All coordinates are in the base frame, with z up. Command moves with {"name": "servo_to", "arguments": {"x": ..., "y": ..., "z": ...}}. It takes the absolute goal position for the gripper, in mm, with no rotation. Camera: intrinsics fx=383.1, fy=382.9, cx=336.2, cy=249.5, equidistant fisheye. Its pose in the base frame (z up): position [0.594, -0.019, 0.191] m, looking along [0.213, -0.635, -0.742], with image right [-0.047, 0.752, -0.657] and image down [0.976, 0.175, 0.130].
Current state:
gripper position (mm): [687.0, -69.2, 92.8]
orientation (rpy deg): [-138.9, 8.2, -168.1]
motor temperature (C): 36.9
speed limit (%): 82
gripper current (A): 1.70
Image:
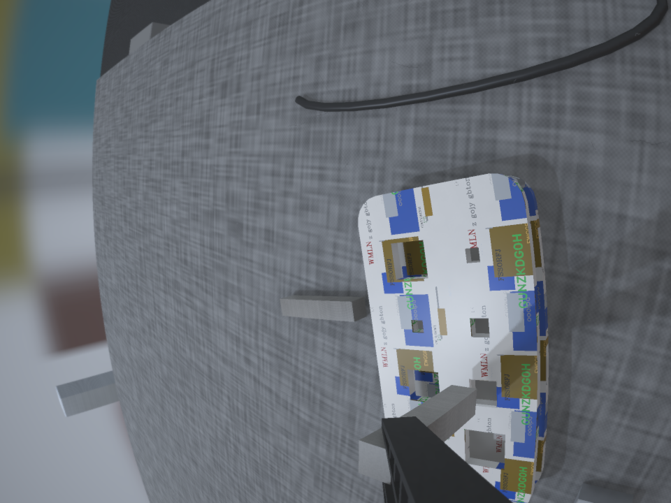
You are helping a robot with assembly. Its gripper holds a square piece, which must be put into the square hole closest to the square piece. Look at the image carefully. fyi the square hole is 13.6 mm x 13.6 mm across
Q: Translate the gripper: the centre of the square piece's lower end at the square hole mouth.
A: {"name": "servo_to", "arguments": {"x": 688.4, "y": -63.7, "z": 79.2}}
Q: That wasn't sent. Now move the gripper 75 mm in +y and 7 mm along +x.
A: {"name": "servo_to", "arguments": {"x": 694.0, "y": 5.8, "z": 92.8}}
